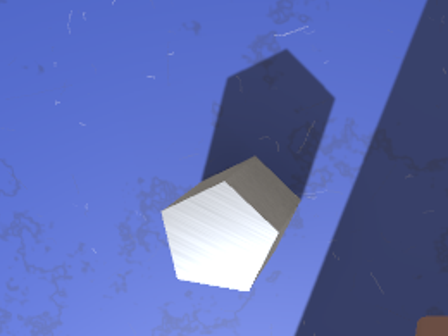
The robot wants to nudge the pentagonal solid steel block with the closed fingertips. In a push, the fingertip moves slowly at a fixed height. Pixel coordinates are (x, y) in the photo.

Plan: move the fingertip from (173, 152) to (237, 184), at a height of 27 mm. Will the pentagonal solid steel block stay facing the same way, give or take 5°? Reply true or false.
false
